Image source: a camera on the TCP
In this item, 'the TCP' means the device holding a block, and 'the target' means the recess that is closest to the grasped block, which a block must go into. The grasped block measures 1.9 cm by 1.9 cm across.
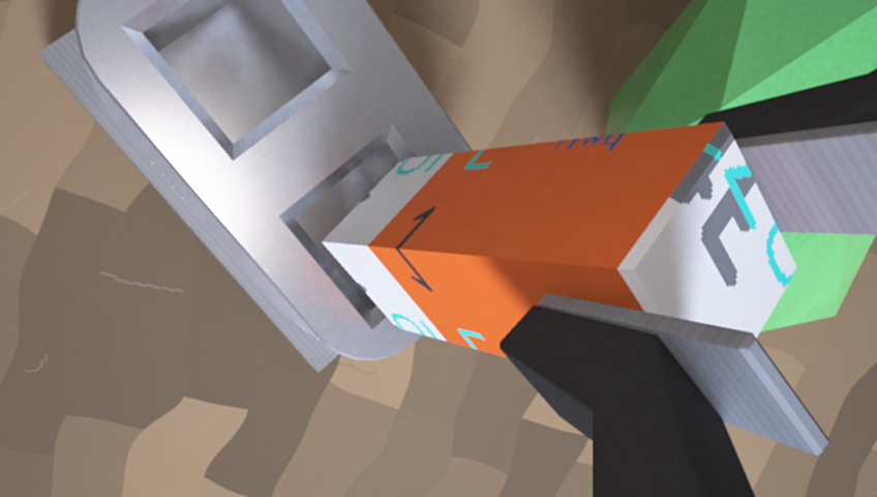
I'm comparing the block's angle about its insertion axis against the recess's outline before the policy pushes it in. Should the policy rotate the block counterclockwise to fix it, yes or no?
No.
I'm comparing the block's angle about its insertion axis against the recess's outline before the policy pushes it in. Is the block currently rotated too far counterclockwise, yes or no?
Yes.
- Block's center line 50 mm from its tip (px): (649, 262)
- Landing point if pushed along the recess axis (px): (388, 242)
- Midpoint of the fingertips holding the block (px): (638, 259)
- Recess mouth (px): (382, 226)
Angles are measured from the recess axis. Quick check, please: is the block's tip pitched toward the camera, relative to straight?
Yes
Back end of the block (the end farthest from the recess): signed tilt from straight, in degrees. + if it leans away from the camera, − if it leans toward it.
11°
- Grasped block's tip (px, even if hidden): (396, 243)
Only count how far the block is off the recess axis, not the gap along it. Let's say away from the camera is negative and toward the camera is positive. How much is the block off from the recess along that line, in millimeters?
-1.3 mm
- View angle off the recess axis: 18 degrees
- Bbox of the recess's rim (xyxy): [296, 141, 460, 312]
